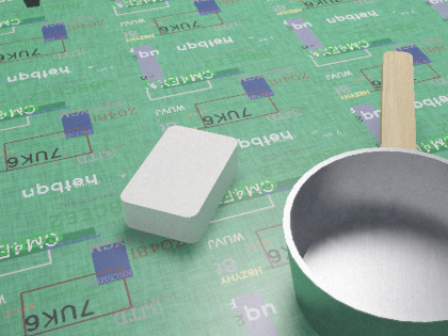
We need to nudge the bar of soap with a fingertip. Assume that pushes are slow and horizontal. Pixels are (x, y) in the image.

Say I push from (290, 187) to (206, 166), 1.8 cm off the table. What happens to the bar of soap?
It slides, and turns counterclockwise by about 20° (seen from above).
